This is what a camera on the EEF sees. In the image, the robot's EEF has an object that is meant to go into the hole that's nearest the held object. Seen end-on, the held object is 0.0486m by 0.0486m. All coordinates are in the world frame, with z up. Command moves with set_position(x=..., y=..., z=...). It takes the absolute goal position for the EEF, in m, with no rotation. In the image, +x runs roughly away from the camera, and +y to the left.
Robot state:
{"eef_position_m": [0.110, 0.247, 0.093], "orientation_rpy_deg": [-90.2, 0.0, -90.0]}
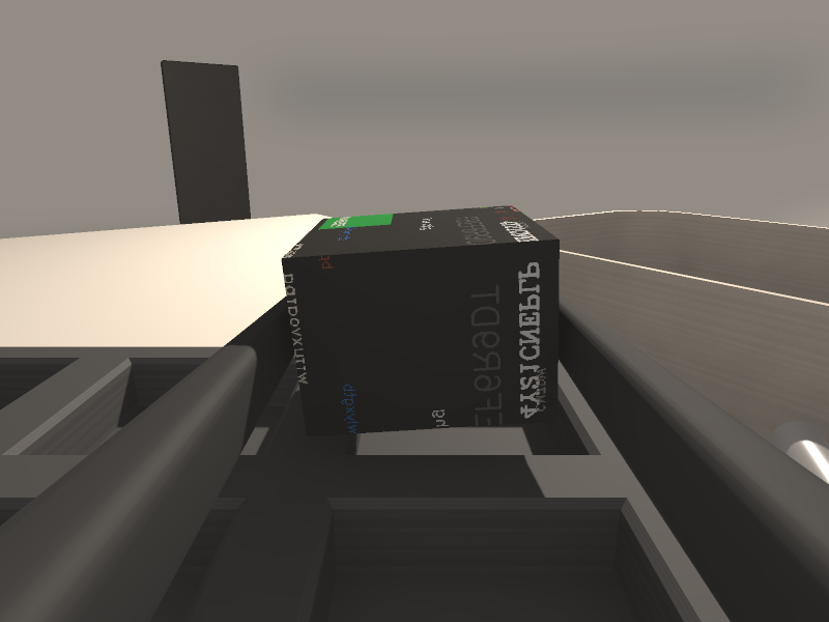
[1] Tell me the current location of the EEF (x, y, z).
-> [0.110, 0.247, 0.093]

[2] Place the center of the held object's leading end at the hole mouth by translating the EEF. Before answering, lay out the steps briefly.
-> Now at [0.110, 0.247, 0.093]
Move by [0.007, -0.008, -0.008]
x: 0.110 + 0.007 = 0.117
y: 0.247 - 0.008 = 0.239
z: 0.093 - 0.008 = 0.085
Answer: set_position(x=0.117, y=0.239, z=0.085)

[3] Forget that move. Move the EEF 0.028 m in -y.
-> set_position(x=0.110, y=0.219, z=0.093)
